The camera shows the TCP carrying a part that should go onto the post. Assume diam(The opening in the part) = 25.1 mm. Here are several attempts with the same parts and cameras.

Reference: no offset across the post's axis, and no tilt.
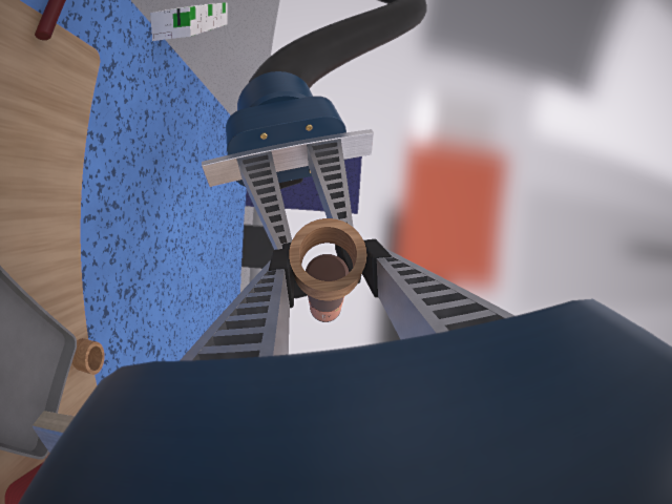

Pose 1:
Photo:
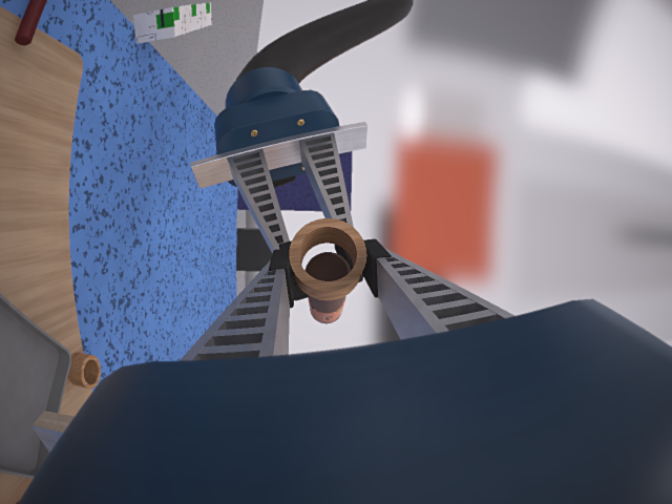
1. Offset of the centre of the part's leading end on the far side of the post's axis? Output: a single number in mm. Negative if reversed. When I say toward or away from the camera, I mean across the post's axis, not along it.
+2

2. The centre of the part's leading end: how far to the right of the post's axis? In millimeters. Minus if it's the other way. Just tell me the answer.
-1

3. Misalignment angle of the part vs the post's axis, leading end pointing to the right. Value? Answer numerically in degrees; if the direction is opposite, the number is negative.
0
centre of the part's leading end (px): x=327, y=267
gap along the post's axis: 2 mm

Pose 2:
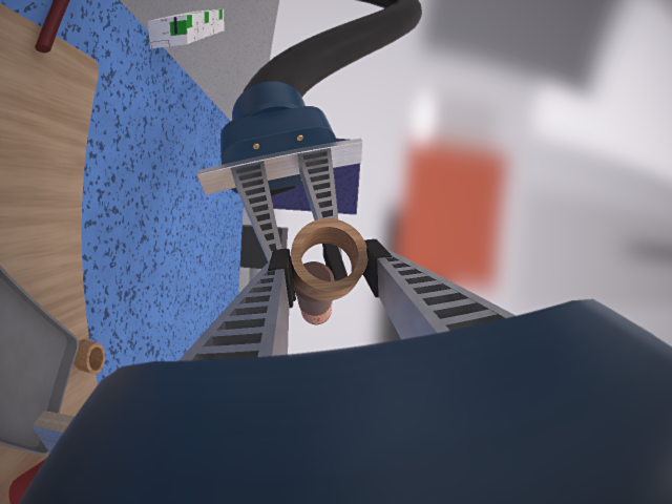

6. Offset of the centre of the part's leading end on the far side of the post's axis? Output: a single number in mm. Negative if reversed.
0

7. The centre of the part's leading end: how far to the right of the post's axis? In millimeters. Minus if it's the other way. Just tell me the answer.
+7

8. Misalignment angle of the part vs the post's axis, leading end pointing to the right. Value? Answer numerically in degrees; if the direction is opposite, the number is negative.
-5
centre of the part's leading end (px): x=325, y=267
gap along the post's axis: 22 mm

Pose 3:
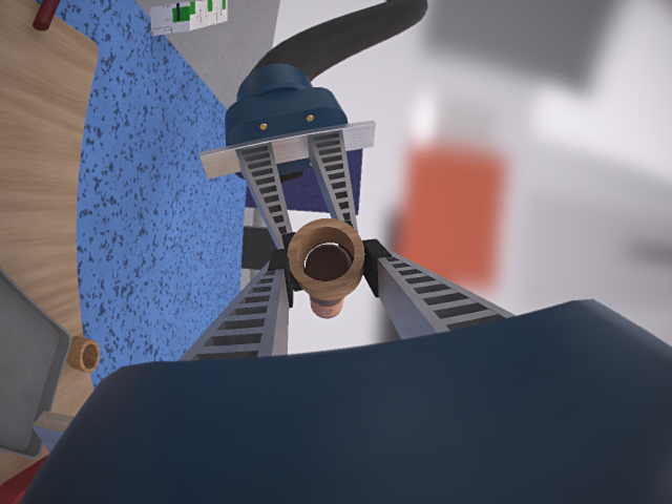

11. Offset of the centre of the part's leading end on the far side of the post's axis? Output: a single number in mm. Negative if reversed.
-2

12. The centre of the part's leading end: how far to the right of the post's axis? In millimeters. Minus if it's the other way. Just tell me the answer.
0

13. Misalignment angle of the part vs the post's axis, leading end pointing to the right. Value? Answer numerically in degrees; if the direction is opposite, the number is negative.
+6
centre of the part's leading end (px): x=329, y=266
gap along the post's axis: 2 mm

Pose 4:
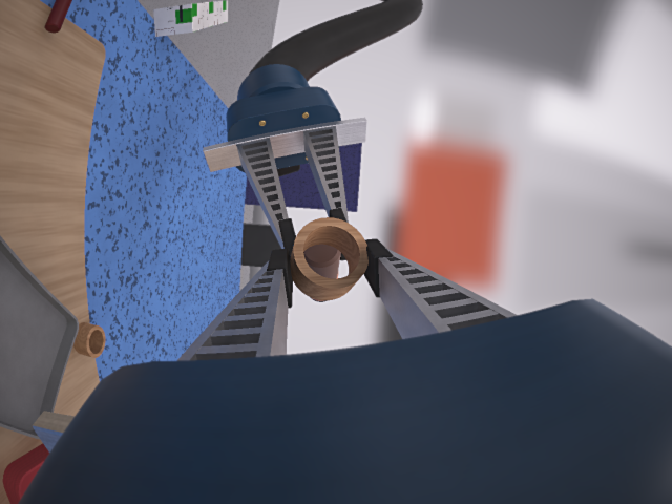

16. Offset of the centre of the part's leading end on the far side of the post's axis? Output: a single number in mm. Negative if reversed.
-17

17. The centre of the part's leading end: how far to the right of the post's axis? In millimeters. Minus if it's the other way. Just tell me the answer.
+2

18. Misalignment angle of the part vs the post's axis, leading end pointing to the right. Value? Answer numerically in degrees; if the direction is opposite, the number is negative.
-11
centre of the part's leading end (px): x=323, y=267
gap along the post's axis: 15 mm

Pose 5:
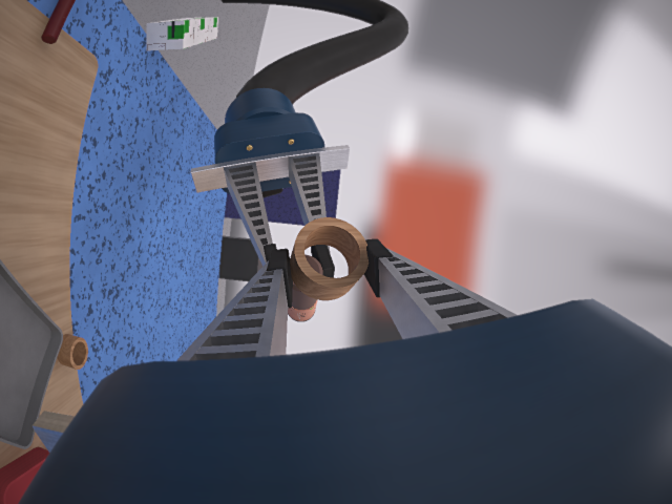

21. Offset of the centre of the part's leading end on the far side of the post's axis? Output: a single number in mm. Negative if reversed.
-7

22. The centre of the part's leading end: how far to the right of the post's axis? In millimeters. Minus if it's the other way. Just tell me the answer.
+10

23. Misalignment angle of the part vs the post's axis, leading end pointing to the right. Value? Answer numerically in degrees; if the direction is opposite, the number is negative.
-7
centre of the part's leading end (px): x=323, y=267
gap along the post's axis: 31 mm
